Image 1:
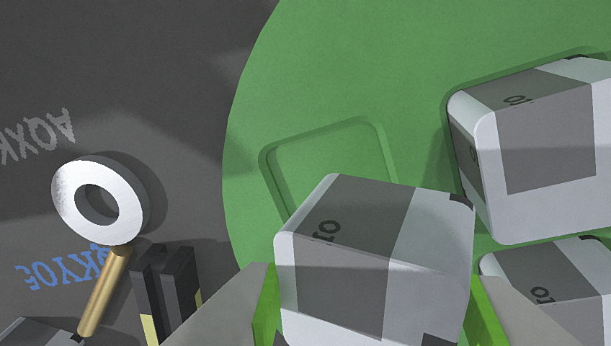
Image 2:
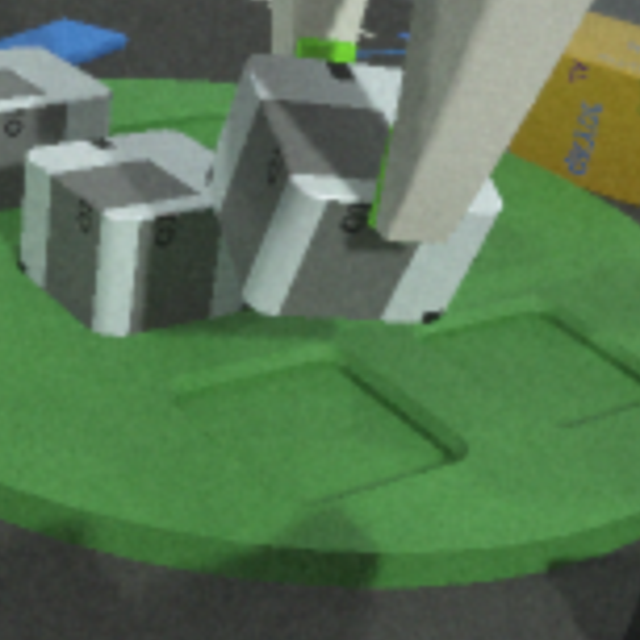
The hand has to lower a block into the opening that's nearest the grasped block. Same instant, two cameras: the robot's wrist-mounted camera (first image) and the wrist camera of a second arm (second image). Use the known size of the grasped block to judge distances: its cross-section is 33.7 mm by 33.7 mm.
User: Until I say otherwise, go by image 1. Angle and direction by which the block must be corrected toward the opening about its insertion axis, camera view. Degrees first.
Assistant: 19° counterclockwise
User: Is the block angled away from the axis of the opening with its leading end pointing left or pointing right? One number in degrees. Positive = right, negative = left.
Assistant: 18
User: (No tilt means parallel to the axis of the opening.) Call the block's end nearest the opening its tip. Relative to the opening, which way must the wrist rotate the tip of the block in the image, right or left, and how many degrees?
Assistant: Left, 18 degrees
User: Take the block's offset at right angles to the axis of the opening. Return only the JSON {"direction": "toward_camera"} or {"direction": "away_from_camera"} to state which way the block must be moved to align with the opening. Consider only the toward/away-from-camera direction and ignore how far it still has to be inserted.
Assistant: {"direction": "toward_camera"}
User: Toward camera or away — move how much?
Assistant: 3.1 mm toward the camera.
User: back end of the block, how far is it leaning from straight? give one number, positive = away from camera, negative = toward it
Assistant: +4°
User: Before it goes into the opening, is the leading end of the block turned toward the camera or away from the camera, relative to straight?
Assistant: toward
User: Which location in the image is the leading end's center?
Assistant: (388, 242)
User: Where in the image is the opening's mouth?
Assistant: (332, 188)
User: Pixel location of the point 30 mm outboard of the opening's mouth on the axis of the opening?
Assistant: (324, 246)
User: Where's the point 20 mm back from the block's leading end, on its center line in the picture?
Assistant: (363, 304)
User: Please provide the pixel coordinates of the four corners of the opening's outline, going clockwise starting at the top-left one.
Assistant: (259, 153), (373, 118), (403, 222), (299, 246)
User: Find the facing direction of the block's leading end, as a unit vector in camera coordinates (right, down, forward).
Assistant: [0.43, -0.45, 0.78]
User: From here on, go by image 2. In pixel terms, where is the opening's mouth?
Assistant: (316, 417)
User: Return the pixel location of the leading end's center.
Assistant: (322, 244)
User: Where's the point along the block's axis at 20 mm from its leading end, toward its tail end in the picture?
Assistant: (364, 150)
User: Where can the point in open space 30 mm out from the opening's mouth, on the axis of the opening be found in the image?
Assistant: (347, 249)
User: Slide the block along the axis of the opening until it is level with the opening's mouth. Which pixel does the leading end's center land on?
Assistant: (300, 369)
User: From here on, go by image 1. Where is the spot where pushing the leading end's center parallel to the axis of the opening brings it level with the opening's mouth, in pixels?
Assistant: (381, 197)
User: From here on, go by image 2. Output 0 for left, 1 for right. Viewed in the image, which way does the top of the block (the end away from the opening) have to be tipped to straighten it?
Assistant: 0
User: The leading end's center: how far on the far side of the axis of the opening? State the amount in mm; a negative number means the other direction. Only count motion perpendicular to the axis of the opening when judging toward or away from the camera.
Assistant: 14.4
